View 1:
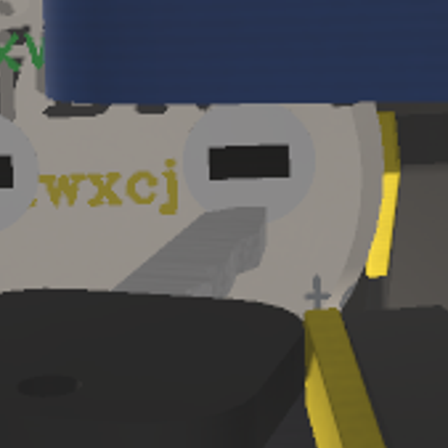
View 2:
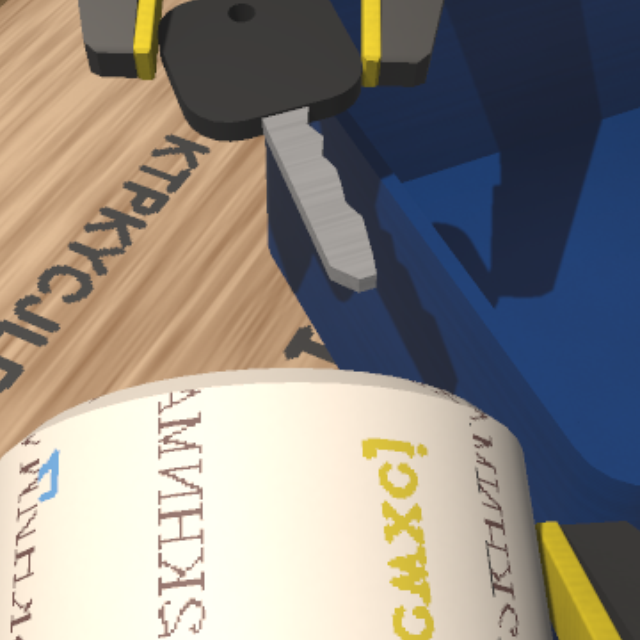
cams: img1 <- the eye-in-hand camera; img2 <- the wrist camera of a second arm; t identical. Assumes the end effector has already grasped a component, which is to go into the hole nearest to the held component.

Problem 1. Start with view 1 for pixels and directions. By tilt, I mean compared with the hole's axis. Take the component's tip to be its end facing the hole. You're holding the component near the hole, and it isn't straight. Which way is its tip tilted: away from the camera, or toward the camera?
away
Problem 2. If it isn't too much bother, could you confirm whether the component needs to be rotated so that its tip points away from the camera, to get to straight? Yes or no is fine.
No
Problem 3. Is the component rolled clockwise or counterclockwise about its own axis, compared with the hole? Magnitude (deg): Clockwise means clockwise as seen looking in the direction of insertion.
0°
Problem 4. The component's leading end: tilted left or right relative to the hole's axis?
right
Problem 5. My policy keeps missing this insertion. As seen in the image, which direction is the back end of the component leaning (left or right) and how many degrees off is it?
Left, 16 degrees
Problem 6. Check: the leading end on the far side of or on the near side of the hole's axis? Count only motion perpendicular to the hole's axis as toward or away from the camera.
near side
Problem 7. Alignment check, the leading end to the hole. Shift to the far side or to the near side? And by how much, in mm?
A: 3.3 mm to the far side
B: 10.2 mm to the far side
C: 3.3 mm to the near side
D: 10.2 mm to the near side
A
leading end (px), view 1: [254, 222]
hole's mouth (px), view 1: [249, 161]
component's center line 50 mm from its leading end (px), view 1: [46, 418]
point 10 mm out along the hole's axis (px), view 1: [251, 199]
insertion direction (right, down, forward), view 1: [0.00, -0.15, 0.99]
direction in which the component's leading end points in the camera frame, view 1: [0.28, 0.00, 0.96]
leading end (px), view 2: [367, 283]
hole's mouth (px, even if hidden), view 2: [389, 462]
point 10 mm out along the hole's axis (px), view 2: [380, 377]
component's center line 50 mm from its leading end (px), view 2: [241, 20]
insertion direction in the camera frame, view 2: [0.07, 0.86, -0.51]
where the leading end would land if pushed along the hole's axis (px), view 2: [386, 473]
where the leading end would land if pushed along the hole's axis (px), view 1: [247, 130]
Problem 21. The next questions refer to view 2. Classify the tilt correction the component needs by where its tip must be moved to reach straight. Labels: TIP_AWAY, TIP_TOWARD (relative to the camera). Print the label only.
TIP_AWAY
